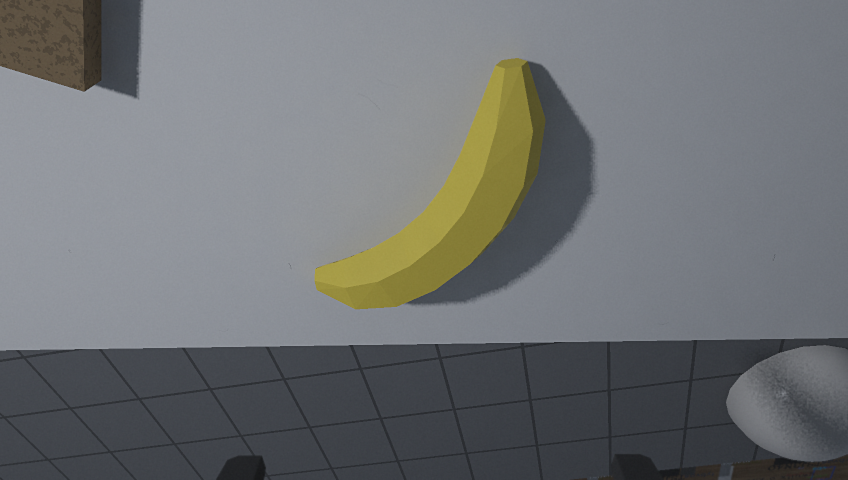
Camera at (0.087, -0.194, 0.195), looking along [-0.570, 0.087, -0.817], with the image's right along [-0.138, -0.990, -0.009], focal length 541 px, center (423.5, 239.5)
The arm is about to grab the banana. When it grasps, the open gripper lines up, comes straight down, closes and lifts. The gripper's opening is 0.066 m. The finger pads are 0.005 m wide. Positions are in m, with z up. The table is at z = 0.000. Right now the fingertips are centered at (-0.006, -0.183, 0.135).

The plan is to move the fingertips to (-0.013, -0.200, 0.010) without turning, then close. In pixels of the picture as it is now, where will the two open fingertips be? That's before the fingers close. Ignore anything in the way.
(394, 171) and (566, 168)

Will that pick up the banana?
Yes.

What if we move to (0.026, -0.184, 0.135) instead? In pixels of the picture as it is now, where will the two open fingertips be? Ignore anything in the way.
(211, 343) and (636, 340)
